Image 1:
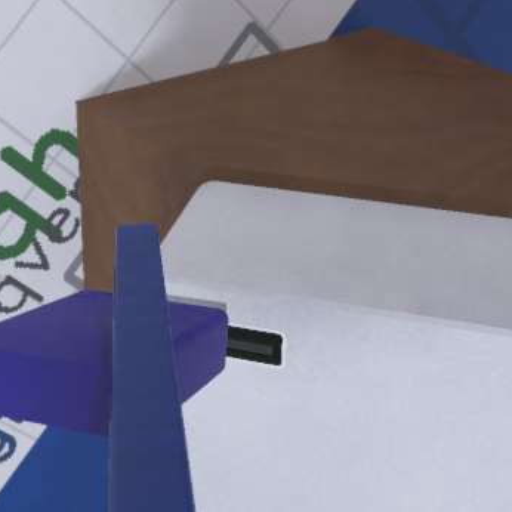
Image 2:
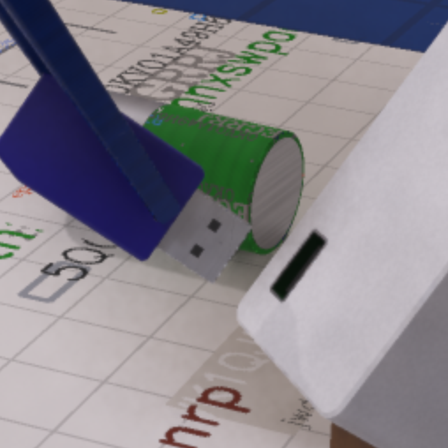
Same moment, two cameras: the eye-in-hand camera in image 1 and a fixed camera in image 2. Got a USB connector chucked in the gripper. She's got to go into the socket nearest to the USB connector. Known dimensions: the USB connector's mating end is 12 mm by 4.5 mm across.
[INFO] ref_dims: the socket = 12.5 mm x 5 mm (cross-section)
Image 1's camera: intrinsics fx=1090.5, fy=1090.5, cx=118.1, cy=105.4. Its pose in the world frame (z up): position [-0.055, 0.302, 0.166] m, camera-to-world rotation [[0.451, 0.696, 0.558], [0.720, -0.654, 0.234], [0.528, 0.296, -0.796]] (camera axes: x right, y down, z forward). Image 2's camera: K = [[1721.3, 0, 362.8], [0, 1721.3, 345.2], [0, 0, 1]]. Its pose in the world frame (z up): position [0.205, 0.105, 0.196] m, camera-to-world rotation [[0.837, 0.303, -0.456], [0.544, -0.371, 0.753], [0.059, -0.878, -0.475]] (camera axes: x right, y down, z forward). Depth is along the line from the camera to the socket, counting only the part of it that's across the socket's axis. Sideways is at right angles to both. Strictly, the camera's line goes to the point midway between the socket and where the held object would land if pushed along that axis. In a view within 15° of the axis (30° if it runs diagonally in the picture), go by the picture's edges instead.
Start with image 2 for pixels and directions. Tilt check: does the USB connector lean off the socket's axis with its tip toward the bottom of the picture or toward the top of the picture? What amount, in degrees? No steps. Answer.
Down, 1°
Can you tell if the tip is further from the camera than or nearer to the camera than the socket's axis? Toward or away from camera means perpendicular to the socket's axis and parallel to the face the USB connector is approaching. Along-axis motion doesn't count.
Further
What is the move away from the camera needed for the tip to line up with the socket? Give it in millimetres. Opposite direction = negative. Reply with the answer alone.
-9
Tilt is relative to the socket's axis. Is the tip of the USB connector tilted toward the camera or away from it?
toward
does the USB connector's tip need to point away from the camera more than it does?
yes
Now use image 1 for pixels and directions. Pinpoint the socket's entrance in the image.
[236, 342]
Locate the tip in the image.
[180, 313]
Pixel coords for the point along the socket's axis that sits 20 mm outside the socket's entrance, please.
[195, 433]
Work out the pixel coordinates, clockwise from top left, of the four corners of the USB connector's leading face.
[138, 289], [227, 302], [224, 338], [135, 324]
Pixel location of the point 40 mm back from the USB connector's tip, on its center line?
[55, 382]
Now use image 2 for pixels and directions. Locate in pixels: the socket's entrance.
[298, 265]
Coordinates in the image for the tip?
[231, 253]
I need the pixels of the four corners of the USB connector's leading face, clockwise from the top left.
[249, 223], [252, 227], [213, 284], [210, 279]
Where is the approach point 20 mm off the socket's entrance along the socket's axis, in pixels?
[215, 211]
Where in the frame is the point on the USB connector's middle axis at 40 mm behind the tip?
[34, 122]
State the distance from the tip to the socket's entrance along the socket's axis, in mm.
7 mm
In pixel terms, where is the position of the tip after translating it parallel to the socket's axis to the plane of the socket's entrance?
[260, 272]
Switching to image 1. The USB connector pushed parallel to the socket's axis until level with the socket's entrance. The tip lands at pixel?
[196, 285]
